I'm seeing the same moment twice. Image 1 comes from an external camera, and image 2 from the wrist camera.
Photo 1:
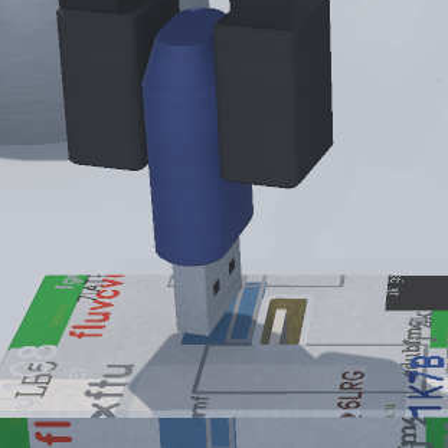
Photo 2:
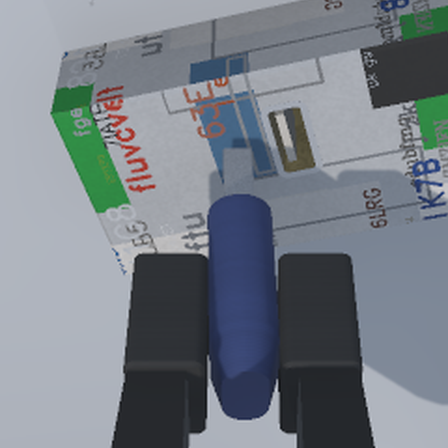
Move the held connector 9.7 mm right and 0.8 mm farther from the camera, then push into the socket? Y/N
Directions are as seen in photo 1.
No. Tilt the held connector's back end 5° farther from the camera, pivoting on its tip. Turn it 14° counterclockwise, as seen from its back end. Then make that move, and guide it straight in.
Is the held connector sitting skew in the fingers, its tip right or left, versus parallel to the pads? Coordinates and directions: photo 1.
Left
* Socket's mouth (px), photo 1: (284, 321)
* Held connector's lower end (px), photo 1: (210, 309)
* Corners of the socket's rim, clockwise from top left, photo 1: (270, 298), (307, 298), (298, 345), (259, 345)
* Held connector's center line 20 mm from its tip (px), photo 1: (202, 180)
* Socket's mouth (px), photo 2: (292, 140)
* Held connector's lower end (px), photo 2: (237, 174)
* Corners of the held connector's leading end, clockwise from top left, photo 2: (223, 147), (252, 146), (251, 200), (223, 200)
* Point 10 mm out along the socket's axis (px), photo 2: (294, 181)
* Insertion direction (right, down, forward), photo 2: [0.00, -0.67, 0.74]
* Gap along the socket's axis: 3.0 mm
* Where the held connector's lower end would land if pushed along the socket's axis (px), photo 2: (237, 162)
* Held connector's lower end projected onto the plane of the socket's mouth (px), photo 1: (211, 329)
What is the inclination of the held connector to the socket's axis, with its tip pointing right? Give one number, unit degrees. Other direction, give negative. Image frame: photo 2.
-2
